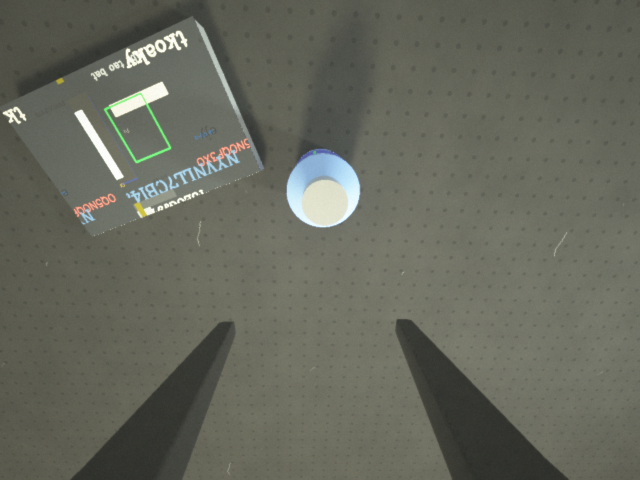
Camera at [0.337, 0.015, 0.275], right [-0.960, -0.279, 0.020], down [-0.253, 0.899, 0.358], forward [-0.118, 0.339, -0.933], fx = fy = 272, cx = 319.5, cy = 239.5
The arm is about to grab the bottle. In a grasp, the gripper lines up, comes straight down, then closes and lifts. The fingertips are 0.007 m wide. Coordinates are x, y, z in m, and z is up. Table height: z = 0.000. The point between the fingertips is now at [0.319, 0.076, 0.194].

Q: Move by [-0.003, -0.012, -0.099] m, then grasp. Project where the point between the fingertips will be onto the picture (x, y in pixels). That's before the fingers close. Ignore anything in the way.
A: [323, 218]

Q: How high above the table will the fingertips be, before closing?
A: 0.095 m

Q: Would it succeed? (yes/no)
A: no

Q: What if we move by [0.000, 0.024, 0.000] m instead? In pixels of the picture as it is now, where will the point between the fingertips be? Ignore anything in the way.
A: [298, 375]

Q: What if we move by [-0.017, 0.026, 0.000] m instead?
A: [339, 387]

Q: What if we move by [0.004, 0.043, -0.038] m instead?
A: [286, 342]

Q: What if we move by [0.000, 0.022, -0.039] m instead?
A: [304, 310]

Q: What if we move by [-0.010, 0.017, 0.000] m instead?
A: [327, 366]

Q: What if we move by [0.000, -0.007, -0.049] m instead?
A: [319, 253]

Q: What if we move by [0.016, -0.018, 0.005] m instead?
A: [283, 280]

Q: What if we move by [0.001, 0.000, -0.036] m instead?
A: [313, 277]
